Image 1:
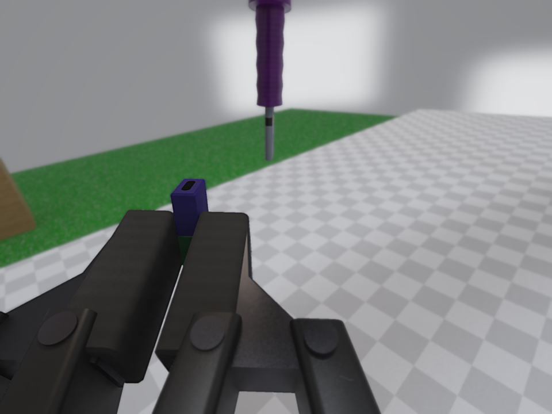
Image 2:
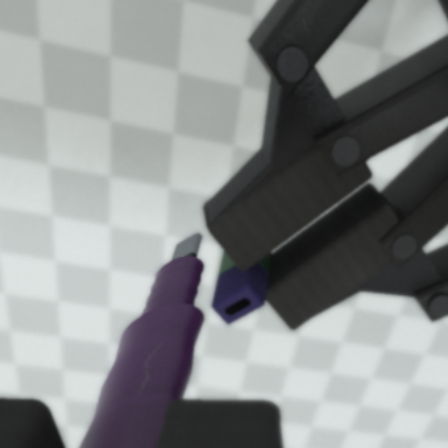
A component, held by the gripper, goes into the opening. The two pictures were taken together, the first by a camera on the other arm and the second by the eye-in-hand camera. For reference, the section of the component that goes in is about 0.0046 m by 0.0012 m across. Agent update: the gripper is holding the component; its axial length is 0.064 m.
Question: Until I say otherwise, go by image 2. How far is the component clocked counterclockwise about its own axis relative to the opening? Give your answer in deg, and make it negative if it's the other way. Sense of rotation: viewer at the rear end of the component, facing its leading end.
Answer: -3
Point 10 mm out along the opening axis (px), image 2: (231, 342)
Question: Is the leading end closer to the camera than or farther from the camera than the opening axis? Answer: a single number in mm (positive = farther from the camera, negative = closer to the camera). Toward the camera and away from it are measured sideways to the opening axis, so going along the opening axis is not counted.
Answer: -15.2
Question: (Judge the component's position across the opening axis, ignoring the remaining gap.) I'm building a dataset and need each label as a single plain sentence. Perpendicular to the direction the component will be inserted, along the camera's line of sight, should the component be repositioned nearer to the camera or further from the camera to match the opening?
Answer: It should be repositioned further from the camera.
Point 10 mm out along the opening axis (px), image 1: (181, 137)
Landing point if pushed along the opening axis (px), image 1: (269, 198)
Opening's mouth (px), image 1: (188, 185)
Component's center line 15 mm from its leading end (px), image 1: (269, 61)
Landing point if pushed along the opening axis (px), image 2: (197, 213)
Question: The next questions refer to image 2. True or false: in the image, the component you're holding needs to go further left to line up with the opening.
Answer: False
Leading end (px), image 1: (269, 156)
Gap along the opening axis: 8.3 mm
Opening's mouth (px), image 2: (237, 306)
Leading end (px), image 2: (189, 240)
